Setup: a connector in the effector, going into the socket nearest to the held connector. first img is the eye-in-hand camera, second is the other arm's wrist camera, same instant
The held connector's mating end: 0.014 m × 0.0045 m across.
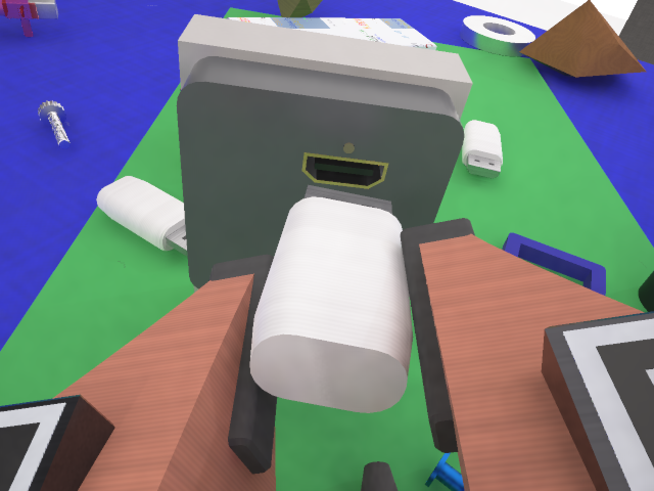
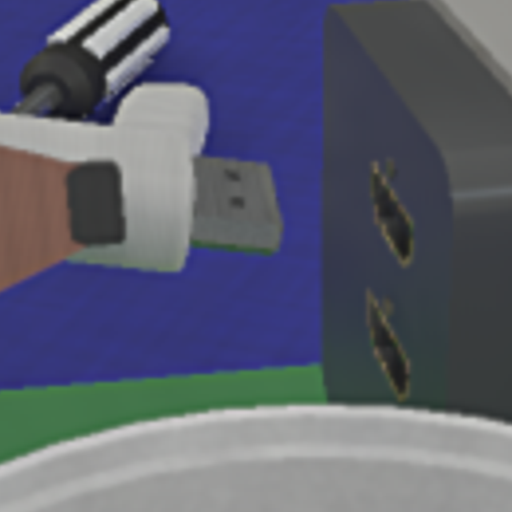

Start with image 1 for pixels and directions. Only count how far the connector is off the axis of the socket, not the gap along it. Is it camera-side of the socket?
Yes.
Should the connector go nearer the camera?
No
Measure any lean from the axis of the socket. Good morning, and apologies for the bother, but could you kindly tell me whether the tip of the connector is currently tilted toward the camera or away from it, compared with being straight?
Away
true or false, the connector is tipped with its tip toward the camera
false
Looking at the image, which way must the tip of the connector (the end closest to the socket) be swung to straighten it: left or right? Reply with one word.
left
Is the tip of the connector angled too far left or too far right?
Too far right
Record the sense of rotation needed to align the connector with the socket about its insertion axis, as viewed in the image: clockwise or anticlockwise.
anticlockwise
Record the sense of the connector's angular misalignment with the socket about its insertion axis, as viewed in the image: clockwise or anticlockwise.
clockwise
